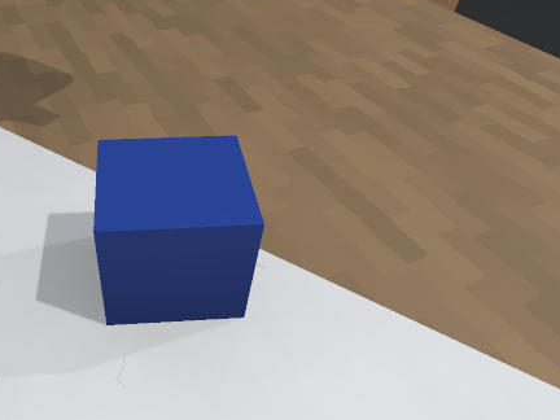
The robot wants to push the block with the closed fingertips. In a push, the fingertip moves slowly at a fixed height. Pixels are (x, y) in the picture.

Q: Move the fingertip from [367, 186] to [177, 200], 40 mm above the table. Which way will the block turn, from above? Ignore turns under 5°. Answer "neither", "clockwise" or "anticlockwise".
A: neither
